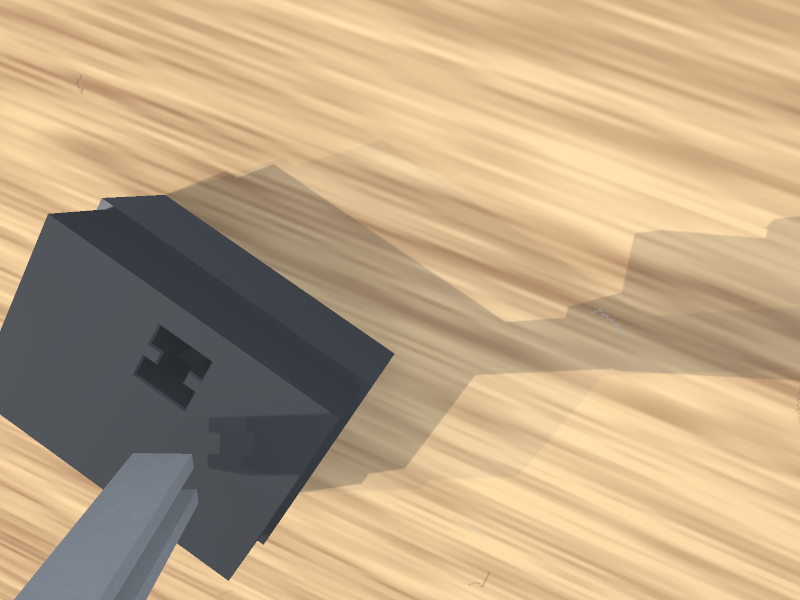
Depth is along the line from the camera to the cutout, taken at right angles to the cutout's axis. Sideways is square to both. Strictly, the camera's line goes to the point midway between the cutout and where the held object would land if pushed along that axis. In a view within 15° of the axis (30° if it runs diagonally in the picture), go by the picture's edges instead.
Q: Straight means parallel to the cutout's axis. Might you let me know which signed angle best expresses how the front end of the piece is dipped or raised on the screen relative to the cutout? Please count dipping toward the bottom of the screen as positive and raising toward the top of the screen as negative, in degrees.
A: -11.3°
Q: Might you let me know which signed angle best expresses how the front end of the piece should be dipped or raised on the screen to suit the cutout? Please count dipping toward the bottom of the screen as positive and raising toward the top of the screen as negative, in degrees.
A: +11.3°
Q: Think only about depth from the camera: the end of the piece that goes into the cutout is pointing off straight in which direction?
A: Away from the camera
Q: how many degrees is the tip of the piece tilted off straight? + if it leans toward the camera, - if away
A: -4.9°
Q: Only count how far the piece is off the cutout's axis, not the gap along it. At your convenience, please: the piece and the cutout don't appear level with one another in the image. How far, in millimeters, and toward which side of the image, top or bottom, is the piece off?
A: Toward the bottom, 16.0 mm
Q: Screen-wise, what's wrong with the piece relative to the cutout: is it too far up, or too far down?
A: It's too far down on the screen.
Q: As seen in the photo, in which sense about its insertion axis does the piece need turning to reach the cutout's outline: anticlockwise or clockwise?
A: clockwise
